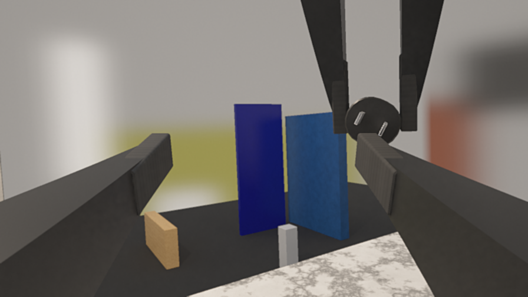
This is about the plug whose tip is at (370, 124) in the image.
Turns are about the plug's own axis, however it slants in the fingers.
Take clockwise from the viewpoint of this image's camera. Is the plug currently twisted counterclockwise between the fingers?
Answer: No

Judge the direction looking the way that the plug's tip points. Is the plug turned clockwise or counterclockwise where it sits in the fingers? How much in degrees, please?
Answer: 28° counterclockwise

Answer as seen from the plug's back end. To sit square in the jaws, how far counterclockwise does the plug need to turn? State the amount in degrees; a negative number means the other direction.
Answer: -28

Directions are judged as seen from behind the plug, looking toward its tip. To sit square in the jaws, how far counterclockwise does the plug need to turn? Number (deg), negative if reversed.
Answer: -28
